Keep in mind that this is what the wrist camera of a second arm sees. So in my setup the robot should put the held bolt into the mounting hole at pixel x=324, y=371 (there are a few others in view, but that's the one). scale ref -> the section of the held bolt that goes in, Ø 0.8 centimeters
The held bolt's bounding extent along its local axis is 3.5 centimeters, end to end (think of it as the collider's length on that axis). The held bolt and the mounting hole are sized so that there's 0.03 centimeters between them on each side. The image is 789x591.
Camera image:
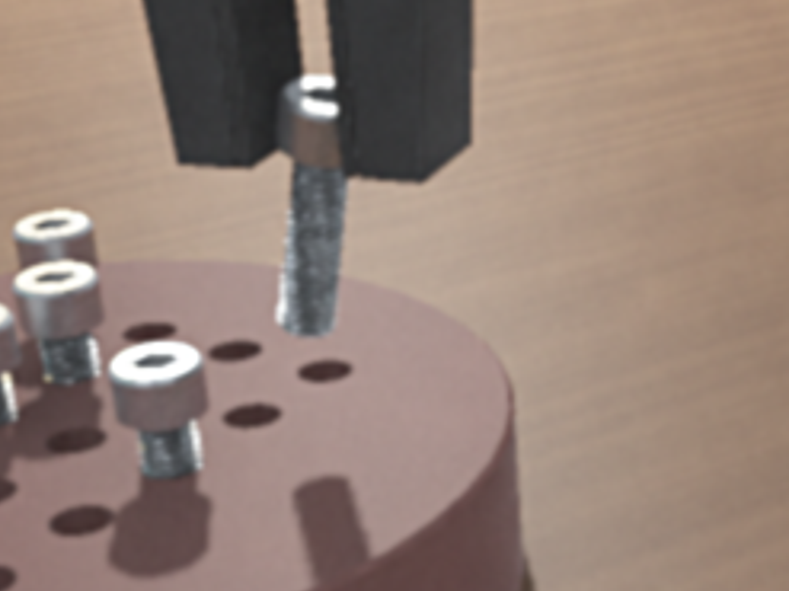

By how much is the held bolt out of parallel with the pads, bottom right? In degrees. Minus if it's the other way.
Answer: -13

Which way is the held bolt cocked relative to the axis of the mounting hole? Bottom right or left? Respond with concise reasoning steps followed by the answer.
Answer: Bottom at [307, 325]
30 mm back along its center line: [324, 129]
If it were straight, that would be at [283, 116]
The difference has a component of 39.5 px right
At about 7.65 px/mm, that's 39.5 / 7.65 = 5.2 mm
Its tail end leans asin(5.2 / 30) = 10° that way, so its bottom points left
Answer: left

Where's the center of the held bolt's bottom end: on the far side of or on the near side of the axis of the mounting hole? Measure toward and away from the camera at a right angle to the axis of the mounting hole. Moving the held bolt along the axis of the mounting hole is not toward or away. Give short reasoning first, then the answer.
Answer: Bottom at [307, 325], mounting hole at [324, 371]
Gap along the axis ≈ 14.0 mm
Pushed straight in, it lands at [317, 415]
Its miss has a component of 43.1 px to the near side
Scale that way ≈ 2.78 px/mm
Offset = 43.1 / 2.78 = 15.5 mm
Answer: near side

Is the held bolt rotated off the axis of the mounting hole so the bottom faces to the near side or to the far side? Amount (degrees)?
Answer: 9° to the far side
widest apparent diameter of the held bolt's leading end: 55 px
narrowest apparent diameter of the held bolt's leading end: 28 px
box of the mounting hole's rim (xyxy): [296, 359, 353, 382]
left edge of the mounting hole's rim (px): [296, 373]
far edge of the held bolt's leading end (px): [306, 311]
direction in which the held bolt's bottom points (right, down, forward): [-0.18, 0.80, 0.57]
